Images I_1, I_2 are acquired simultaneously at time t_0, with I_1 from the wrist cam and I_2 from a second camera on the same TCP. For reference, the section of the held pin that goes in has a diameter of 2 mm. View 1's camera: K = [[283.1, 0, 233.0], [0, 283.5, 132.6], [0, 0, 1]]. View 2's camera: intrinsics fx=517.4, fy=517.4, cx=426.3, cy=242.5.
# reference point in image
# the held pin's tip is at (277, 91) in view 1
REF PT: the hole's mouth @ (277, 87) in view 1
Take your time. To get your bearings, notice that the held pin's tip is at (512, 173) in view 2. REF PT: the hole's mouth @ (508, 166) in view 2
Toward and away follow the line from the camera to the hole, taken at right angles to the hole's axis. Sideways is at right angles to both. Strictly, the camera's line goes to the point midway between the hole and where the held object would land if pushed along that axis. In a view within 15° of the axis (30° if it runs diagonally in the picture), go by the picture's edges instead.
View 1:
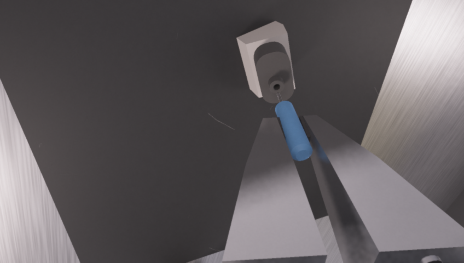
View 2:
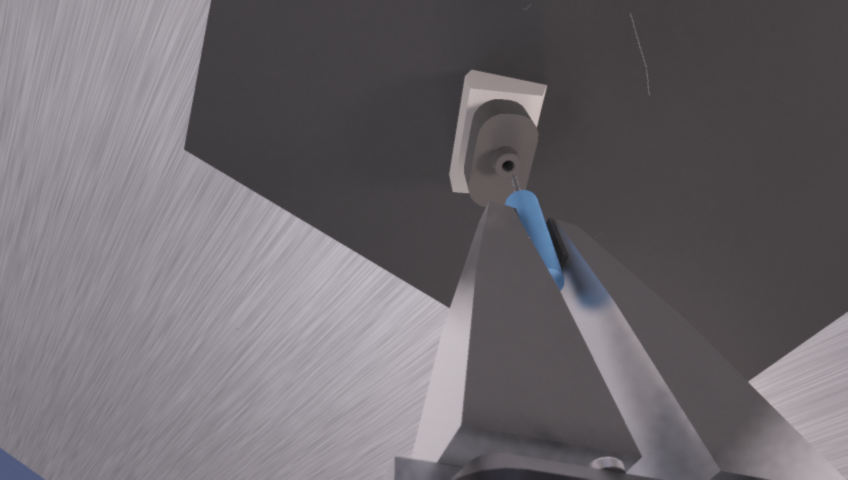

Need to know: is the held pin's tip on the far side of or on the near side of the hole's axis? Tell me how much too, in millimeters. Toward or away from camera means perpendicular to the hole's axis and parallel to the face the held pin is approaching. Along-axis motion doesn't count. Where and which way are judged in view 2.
far side, 0.5 mm

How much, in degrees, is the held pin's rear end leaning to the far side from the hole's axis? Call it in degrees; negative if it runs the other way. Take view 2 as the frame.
1

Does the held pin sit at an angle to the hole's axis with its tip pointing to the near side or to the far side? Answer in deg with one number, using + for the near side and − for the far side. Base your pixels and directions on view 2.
1

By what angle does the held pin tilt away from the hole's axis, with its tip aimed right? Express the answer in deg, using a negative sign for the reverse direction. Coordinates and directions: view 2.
4
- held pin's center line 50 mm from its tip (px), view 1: (296, 140)
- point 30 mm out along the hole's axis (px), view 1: (285, 114)
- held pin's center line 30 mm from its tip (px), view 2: (526, 221)
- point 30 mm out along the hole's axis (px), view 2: (525, 208)
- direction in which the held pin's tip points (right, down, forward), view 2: [-0.01, -0.59, 0.81]
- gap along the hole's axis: 5.5 mm
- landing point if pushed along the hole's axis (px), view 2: (509, 167)
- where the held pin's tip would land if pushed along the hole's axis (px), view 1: (276, 87)
